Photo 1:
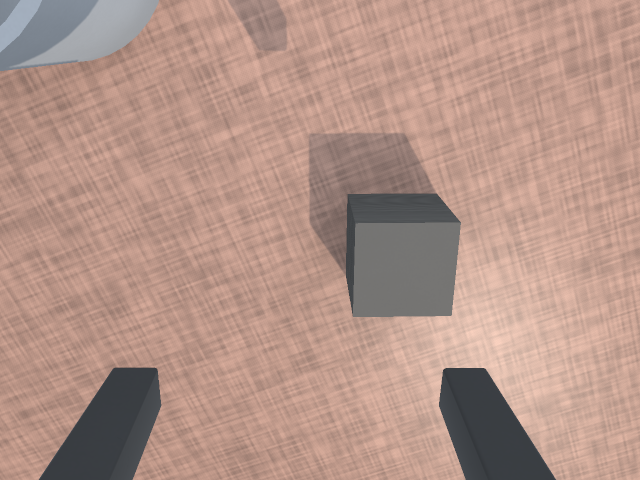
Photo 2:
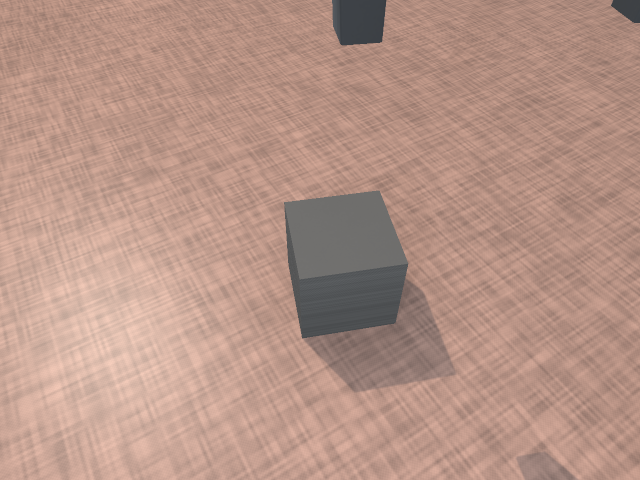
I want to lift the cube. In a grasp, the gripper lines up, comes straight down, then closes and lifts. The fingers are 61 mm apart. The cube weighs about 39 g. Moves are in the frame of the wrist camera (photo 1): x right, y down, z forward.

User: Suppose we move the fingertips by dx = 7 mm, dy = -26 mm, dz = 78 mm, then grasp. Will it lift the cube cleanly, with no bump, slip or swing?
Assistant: No.

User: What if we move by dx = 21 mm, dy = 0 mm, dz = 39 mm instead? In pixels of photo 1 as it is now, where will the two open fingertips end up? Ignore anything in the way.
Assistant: (272, 350) and (481, 350)

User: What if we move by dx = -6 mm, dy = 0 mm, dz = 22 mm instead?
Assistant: (161, 364) and (398, 364)

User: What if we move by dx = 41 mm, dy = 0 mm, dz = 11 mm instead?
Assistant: (348, 375) and (603, 375)

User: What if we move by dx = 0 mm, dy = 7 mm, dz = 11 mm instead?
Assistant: (171, 403) and (428, 402)
